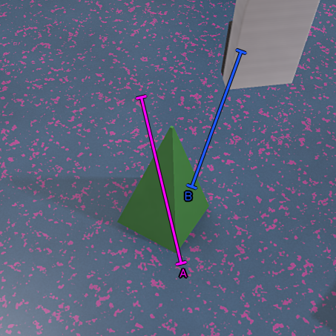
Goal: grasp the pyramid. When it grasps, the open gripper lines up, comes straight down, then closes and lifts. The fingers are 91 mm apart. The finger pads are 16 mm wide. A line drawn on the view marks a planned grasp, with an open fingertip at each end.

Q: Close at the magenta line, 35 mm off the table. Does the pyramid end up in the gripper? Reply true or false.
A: true
